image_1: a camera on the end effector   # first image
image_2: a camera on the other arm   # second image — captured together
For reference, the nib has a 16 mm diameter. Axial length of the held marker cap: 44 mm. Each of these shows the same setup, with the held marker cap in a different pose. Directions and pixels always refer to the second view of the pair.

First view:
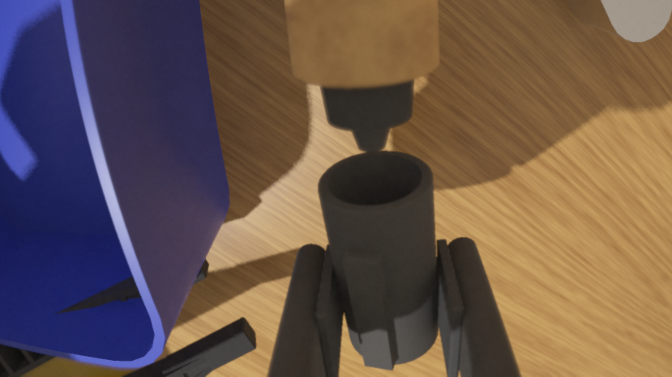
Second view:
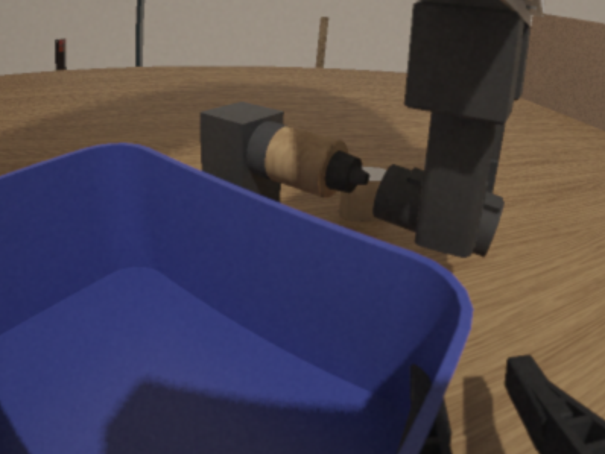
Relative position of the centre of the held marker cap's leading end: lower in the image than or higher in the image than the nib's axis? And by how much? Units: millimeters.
2 mm lower
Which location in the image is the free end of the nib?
[367, 179]
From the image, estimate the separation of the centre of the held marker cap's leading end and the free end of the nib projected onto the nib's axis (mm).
7

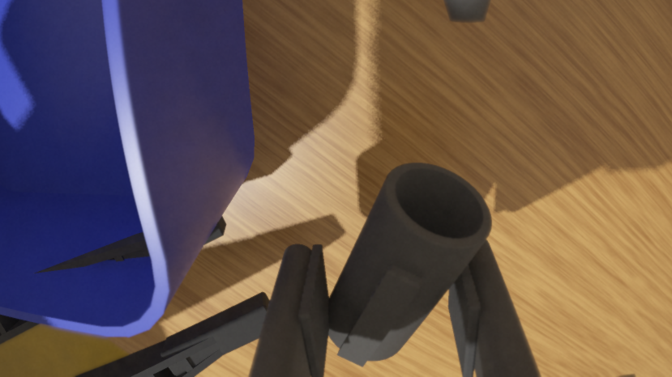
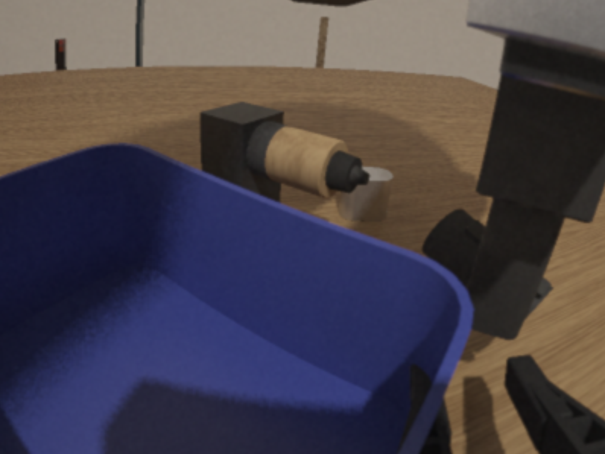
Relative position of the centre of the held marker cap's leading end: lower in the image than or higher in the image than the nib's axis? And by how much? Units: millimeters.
10 mm lower
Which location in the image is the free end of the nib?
[367, 179]
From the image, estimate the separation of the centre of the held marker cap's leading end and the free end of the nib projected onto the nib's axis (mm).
33

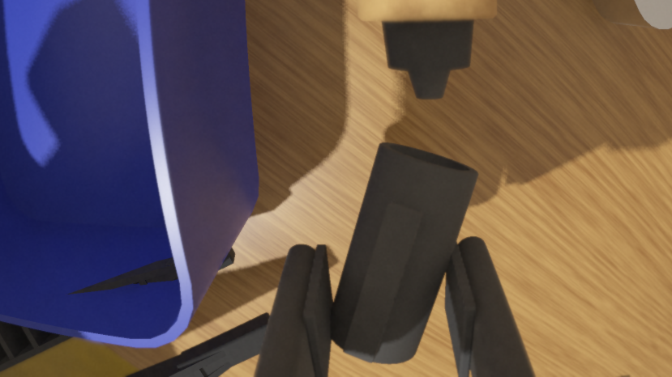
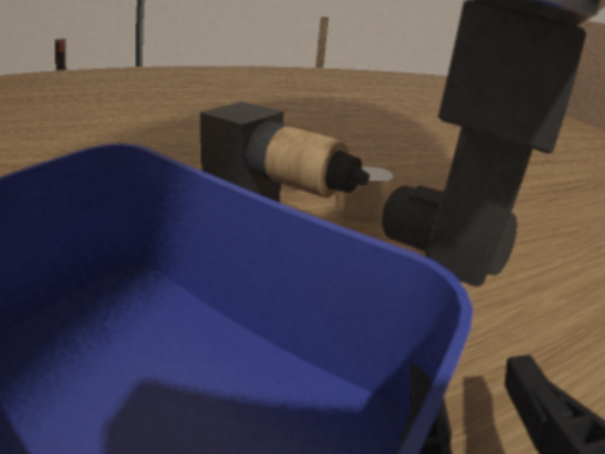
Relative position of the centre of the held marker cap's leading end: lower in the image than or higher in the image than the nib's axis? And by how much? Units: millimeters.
9 mm lower
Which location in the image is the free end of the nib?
[367, 179]
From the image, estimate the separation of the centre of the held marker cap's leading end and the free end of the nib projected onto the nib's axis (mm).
15

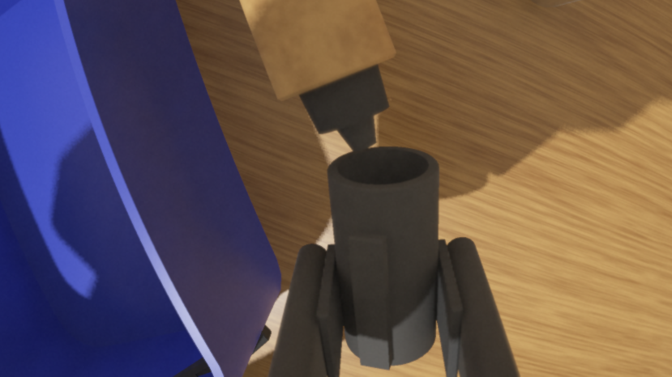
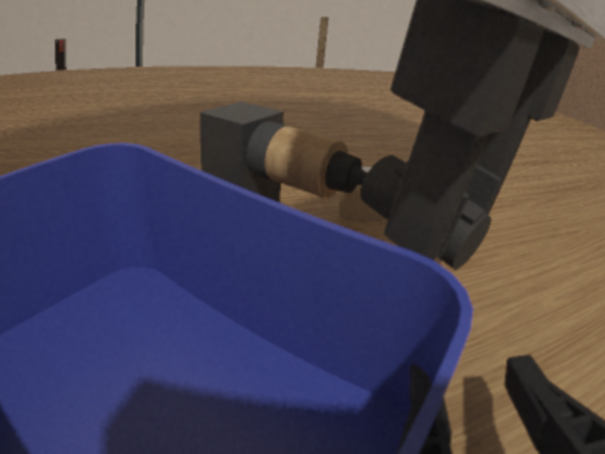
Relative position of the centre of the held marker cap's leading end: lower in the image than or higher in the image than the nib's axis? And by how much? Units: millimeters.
1 mm higher
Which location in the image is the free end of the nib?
[367, 179]
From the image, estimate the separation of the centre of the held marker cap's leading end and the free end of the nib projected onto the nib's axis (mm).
5

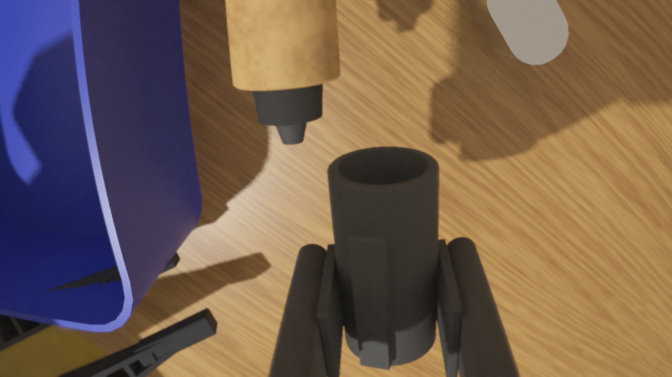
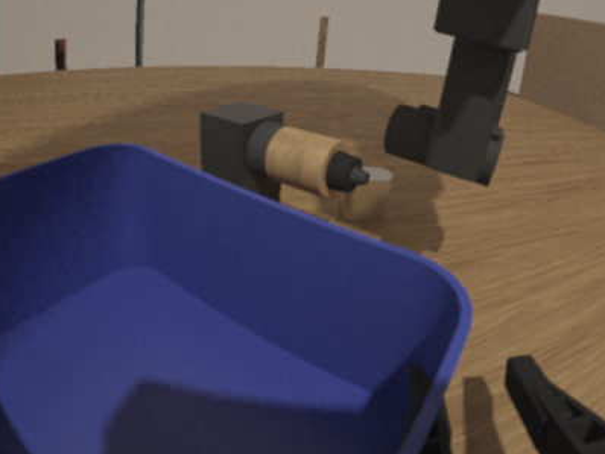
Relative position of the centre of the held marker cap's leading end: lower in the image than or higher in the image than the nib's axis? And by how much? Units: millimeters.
22 mm higher
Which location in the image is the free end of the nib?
[367, 179]
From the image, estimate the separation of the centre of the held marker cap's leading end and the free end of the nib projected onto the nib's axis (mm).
1

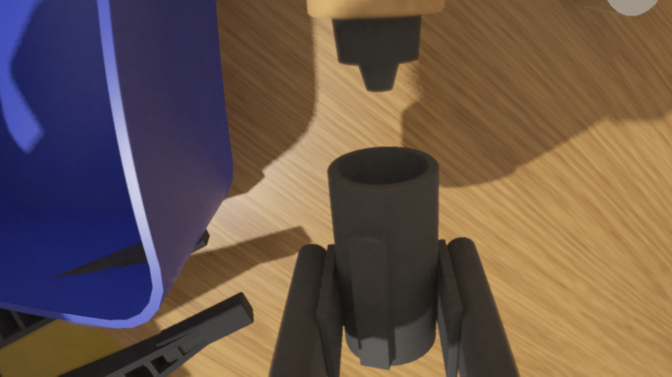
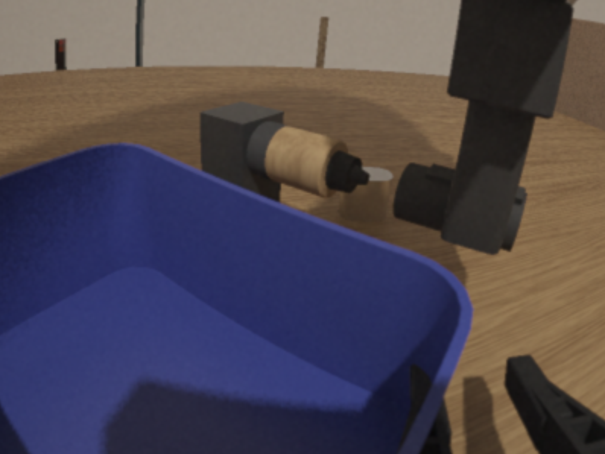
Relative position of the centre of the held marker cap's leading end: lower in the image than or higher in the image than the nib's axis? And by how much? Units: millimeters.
0 mm
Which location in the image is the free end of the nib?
[367, 179]
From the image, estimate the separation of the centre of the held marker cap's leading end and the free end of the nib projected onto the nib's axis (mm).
15
